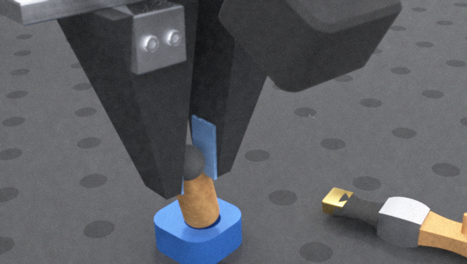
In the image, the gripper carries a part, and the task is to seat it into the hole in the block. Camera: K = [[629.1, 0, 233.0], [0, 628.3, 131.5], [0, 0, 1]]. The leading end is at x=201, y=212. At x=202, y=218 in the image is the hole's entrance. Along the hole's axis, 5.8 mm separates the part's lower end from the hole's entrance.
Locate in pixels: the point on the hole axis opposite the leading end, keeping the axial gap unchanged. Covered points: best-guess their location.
x=201, y=206

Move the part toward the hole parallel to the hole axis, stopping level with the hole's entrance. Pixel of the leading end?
x=202, y=224

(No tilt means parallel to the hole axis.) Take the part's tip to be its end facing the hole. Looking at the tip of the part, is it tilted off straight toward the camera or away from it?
Away

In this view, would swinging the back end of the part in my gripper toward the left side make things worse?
Yes

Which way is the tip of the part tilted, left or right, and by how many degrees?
Right, 7.2 degrees

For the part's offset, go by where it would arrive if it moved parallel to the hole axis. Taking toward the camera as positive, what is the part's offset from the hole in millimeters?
4 mm

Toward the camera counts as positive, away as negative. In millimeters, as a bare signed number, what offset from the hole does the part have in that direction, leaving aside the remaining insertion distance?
4

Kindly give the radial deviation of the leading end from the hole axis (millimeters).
4 mm
